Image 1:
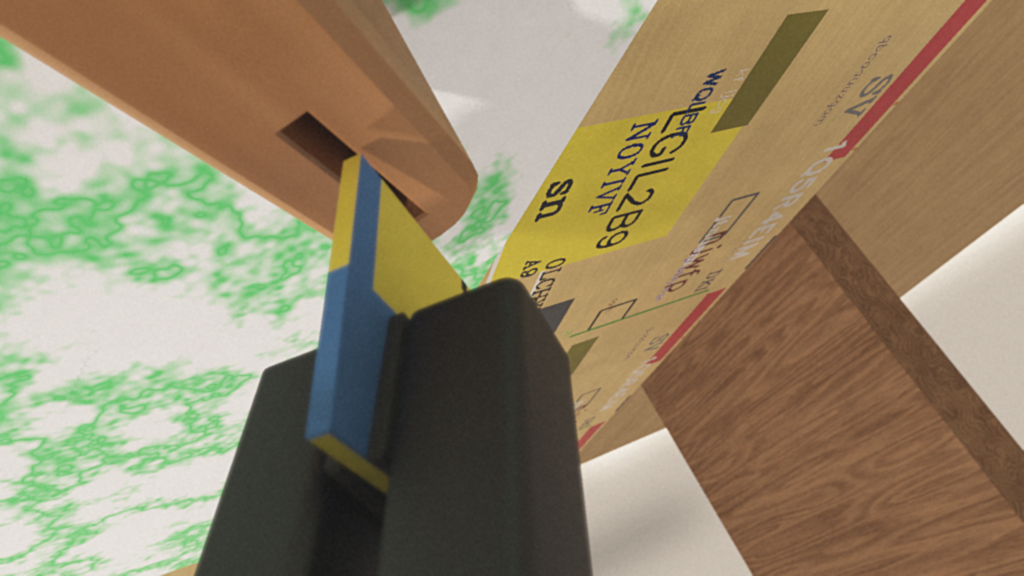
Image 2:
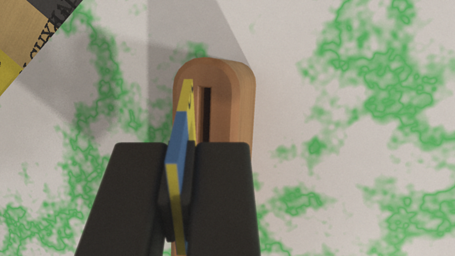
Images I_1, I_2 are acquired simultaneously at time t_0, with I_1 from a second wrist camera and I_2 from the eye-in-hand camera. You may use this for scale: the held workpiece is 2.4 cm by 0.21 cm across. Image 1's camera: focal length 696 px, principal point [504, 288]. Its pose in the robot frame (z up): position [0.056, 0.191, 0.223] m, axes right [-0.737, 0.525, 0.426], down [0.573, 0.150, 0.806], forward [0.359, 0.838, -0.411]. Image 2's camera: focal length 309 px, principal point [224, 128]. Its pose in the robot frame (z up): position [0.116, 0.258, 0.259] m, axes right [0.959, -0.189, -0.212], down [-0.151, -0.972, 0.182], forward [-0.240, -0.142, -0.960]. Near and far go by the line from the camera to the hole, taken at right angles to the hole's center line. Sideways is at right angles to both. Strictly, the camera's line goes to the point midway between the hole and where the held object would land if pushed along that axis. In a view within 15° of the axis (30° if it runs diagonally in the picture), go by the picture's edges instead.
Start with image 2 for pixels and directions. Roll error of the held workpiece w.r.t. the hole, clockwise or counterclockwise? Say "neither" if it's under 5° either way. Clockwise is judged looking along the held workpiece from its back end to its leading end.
neither
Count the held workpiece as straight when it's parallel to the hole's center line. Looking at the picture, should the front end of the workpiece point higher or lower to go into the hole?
lower
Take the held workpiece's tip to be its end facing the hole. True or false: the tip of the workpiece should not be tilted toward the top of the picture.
True
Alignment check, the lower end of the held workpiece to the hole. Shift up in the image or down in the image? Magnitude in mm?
4 mm down
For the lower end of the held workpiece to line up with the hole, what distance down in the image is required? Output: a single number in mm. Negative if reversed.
4
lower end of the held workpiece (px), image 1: [414, 232]
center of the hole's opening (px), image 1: [363, 179]
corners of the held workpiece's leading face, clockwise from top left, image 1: [343, 160], [361, 151], [472, 290], [457, 296]
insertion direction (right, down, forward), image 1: [-0.43, -0.81, 0.41]
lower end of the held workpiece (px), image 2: [190, 120]
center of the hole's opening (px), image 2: [203, 131]
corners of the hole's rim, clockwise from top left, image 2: [198, 87], [210, 87], [207, 173], [196, 172]
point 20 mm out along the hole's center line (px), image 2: [178, 148]
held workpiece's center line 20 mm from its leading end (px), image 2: [183, 170]
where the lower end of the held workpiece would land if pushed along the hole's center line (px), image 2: [198, 116]
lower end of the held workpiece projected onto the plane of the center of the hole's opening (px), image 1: [393, 187]
